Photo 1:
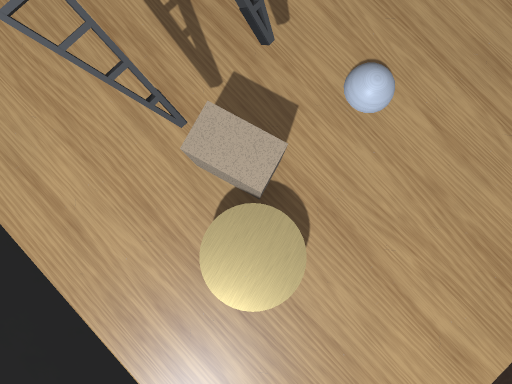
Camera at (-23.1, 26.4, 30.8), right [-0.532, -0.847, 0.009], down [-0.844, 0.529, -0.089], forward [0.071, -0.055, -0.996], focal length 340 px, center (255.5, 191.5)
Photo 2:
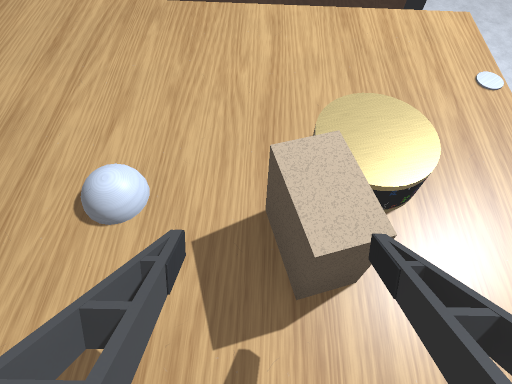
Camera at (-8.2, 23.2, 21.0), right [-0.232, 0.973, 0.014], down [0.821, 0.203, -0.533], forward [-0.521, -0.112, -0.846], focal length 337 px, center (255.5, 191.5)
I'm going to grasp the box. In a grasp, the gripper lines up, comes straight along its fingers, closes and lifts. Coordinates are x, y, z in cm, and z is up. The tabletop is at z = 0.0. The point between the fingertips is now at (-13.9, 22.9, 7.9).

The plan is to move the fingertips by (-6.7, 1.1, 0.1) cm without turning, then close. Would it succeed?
No

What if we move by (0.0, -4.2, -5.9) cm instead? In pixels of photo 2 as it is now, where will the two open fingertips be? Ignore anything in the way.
(132, 267) and (265, 270)

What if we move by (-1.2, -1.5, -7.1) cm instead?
(187, 267) and (311, 269)
